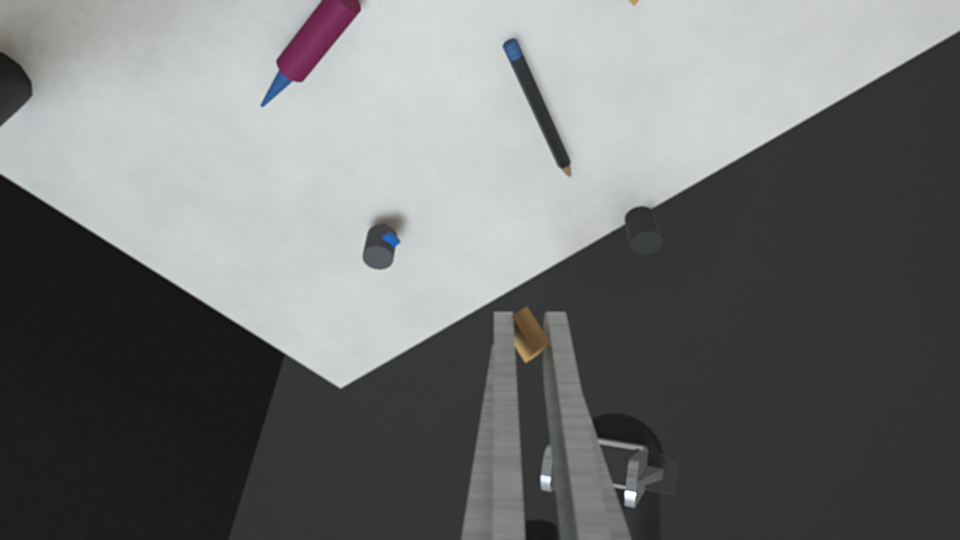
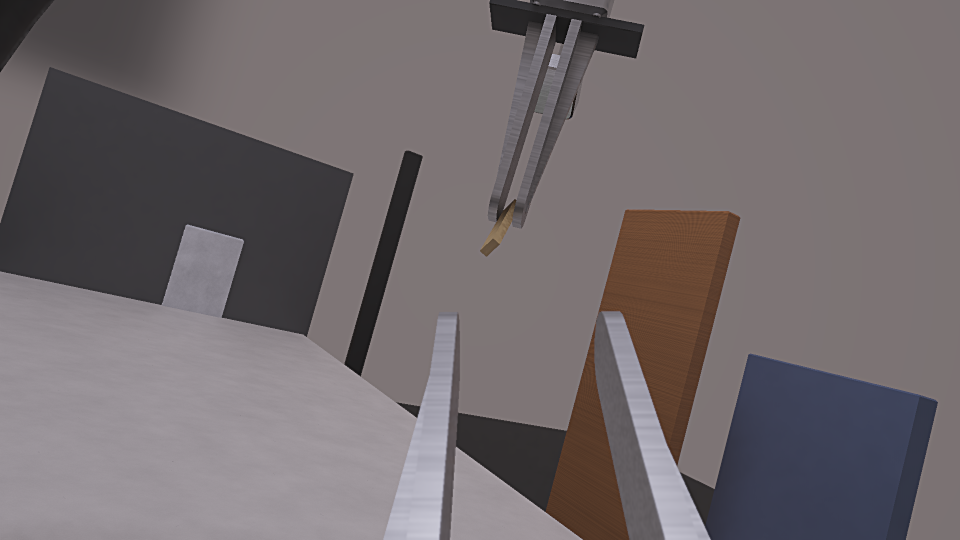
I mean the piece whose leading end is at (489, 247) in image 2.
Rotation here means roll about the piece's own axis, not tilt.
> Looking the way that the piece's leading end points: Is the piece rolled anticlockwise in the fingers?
Yes

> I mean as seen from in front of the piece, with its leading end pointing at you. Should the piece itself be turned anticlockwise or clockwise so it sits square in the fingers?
Anticlockwise

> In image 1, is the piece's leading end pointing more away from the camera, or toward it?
Away

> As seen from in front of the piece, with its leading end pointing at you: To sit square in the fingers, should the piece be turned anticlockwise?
Yes
